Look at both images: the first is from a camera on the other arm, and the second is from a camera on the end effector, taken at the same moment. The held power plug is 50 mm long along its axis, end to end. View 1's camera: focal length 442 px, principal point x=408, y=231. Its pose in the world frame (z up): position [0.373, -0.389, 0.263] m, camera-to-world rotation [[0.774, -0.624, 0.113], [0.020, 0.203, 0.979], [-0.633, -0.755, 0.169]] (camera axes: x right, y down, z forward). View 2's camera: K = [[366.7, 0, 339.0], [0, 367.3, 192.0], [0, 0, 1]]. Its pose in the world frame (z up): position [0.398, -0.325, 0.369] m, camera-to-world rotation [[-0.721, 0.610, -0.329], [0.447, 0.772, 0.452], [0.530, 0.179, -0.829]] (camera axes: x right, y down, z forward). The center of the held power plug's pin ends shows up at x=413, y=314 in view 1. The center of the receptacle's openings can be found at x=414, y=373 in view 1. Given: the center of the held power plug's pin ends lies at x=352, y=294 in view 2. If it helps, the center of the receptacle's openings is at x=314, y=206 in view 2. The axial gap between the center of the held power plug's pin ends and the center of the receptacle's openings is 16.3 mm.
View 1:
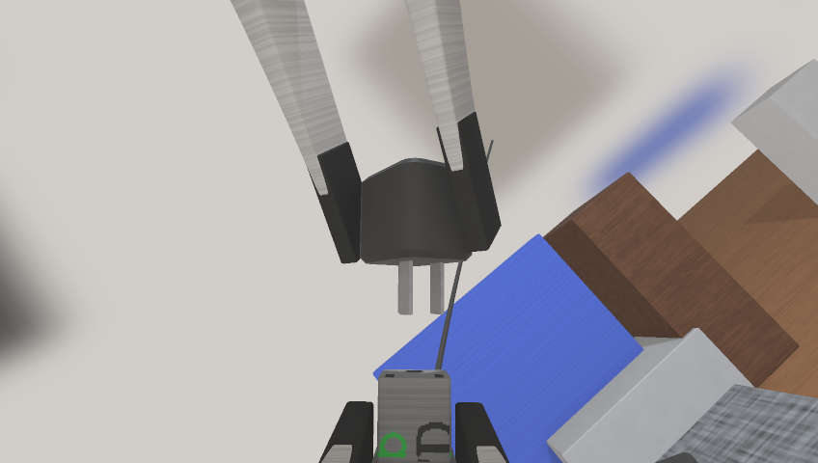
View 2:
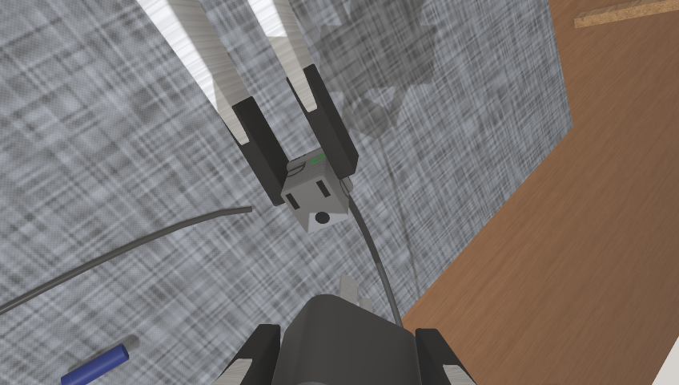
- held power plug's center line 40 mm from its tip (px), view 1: x=413, y=200
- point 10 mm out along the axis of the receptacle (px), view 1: x=414, y=335
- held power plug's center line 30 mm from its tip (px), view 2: x=347, y=368
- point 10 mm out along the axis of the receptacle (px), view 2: x=311, y=222
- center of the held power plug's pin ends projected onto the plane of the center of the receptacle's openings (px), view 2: x=353, y=263
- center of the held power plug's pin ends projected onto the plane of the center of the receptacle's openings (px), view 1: x=413, y=363
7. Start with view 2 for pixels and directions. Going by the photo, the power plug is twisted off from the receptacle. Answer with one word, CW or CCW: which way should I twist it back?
CW
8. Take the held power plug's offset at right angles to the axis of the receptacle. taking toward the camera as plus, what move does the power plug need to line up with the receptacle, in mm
+26.3 mm
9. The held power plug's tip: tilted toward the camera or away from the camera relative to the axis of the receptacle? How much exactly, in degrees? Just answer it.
away, 3°
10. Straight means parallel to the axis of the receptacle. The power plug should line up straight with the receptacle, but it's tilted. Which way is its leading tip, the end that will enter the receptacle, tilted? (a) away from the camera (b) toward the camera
a
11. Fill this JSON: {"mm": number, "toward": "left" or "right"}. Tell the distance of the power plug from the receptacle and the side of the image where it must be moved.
{"mm": 16.8, "toward": "left"}
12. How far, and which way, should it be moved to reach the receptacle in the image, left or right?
16.8 mm left
